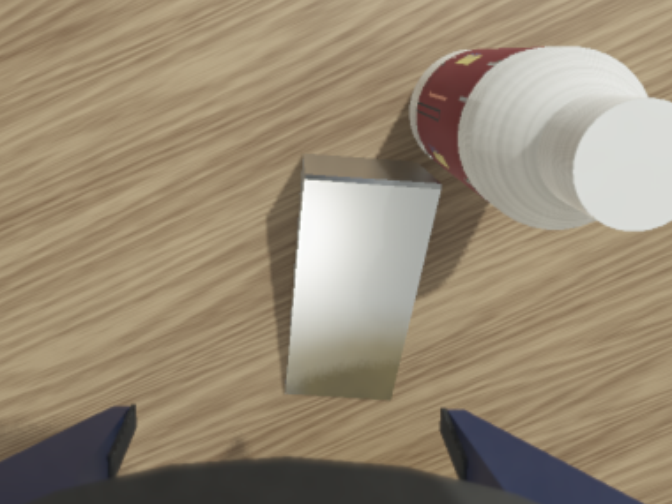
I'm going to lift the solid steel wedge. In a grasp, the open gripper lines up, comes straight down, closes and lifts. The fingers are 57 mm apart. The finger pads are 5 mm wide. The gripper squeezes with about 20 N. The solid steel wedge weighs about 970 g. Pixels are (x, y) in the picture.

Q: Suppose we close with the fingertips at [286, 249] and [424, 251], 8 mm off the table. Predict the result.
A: It's held firmly, and lifts cleanly.
